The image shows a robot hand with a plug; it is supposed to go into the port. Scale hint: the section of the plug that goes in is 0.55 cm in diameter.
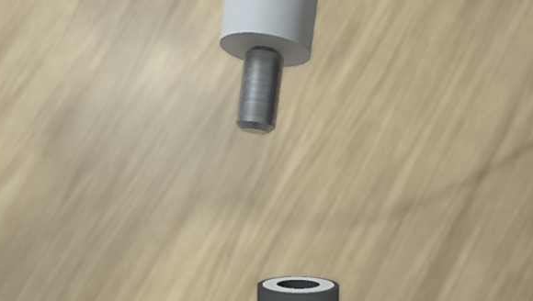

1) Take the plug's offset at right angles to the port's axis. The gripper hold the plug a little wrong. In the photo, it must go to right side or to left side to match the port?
Right side

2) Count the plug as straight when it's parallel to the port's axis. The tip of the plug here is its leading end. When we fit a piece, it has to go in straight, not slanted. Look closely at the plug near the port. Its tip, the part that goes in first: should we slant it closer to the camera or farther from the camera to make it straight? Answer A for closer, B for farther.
B

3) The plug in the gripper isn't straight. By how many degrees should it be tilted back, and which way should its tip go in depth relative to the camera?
4°, tip away from the camera

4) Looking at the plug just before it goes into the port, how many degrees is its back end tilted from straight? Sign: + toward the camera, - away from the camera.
-4°

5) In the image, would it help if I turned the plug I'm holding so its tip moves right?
Yes

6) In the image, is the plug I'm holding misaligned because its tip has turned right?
No

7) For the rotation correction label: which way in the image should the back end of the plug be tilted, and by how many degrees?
Left, 7°
